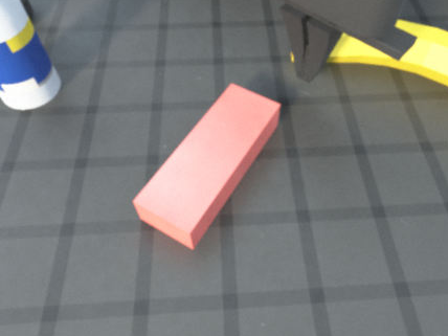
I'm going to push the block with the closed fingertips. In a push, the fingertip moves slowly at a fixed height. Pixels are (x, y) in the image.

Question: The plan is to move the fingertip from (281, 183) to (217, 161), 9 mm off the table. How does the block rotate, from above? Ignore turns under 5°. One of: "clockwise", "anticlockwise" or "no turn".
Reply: no turn
